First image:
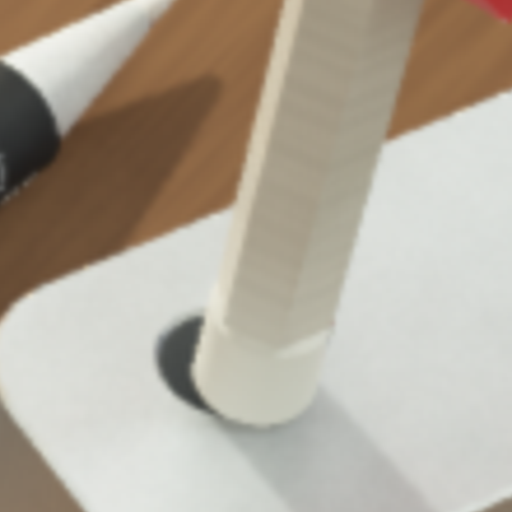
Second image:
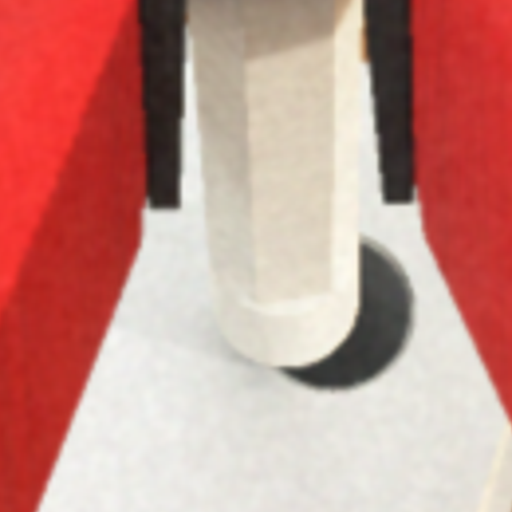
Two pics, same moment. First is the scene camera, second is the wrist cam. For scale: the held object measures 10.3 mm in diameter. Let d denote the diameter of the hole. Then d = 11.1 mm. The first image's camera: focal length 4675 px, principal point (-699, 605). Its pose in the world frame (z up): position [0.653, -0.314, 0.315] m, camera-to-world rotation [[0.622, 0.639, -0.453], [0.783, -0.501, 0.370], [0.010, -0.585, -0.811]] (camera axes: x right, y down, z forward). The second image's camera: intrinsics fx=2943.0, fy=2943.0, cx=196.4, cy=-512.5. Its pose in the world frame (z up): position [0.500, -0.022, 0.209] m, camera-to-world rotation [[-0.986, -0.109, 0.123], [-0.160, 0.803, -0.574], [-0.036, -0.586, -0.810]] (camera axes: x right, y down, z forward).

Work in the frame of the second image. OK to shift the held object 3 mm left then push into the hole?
No. That move goes the wrong way. Move the held object 3 mm right. Then push it straight in.

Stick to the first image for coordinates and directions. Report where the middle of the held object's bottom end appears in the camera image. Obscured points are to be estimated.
(253, 383)

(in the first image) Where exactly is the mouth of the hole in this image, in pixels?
(224, 361)

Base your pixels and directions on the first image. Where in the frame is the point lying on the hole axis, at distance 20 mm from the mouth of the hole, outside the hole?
(266, 206)

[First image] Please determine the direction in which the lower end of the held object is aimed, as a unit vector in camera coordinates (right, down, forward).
[0.01, 0.57, 0.82]

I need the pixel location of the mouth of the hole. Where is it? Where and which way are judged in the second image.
(331, 308)

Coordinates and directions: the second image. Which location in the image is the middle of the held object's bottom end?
(284, 301)

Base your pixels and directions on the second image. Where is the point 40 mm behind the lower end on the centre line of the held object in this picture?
(276, 40)

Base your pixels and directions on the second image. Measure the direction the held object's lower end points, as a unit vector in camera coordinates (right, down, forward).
[0.04, 0.61, 0.79]

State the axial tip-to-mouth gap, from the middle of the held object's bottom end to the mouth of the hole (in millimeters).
0 mm

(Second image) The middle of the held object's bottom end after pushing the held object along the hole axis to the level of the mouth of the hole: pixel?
(285, 302)

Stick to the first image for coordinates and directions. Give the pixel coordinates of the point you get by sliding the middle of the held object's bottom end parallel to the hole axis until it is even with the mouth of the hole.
(252, 385)

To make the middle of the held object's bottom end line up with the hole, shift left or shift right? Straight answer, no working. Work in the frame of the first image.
left

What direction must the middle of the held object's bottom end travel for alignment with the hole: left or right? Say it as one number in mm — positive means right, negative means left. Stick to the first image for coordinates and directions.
-3
